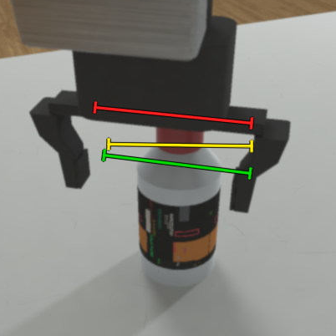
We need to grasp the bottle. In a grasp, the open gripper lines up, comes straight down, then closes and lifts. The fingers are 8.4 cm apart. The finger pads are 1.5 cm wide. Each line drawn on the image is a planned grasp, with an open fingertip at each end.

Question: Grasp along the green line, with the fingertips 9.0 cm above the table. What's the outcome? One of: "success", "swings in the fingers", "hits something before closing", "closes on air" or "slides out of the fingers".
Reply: slides out of the fingers
